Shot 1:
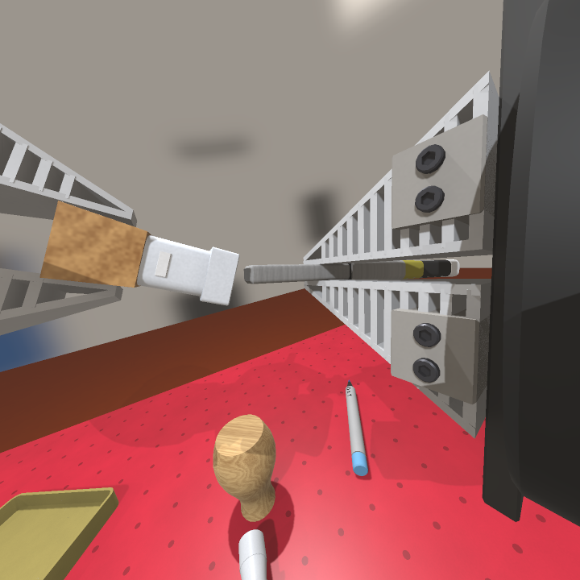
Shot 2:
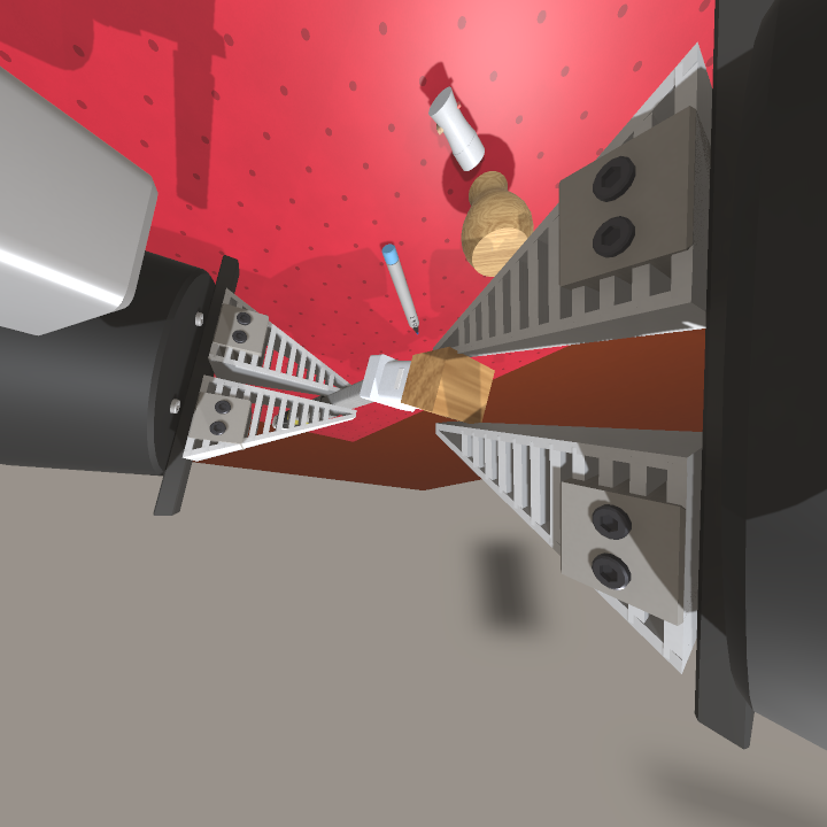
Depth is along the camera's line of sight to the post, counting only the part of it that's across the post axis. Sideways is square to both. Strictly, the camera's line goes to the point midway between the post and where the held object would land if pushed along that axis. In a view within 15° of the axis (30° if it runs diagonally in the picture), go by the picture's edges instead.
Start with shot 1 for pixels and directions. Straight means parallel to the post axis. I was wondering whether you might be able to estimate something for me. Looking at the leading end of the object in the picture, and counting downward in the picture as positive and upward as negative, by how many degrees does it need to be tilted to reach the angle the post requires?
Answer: -15°
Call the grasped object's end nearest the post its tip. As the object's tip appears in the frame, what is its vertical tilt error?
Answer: Tip tilted down
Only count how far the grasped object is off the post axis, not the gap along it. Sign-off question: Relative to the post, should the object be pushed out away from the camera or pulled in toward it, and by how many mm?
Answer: In toward the camera, 1.6 mm
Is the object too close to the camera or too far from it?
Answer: Too far
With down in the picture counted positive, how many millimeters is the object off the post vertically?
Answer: 1.4 mm
